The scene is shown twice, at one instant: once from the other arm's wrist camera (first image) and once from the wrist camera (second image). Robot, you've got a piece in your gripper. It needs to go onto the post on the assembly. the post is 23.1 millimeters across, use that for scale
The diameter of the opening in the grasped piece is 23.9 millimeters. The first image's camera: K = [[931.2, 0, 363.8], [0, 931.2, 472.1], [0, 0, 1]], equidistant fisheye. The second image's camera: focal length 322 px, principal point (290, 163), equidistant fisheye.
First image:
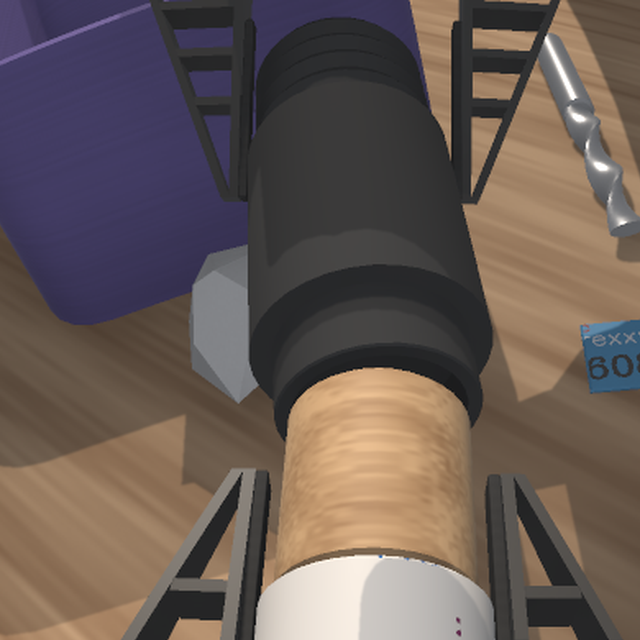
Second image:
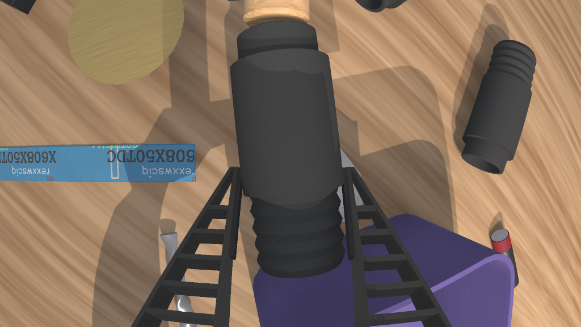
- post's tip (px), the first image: (379, 420)
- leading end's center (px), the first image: (379, 413)
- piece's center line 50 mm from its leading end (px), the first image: (349, 177)
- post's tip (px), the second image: (276, 23)
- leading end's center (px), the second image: (276, 35)
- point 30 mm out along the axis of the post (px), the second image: (275, 108)
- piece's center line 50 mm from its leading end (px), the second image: (292, 177)
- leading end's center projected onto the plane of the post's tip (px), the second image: (276, 26)
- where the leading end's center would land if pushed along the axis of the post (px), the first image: (379, 435)
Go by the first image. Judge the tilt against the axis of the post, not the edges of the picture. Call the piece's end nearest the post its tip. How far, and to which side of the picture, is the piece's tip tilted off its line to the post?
6° to the right
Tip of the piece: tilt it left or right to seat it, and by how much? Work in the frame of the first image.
Left by 6°
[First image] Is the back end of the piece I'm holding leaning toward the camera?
Yes.
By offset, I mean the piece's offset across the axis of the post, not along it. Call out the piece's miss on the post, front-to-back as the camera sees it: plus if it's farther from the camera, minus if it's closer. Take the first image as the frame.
+3.0 mm
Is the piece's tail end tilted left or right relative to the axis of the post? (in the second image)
right
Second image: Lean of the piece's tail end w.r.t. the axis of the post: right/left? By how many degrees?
right, 6 deg
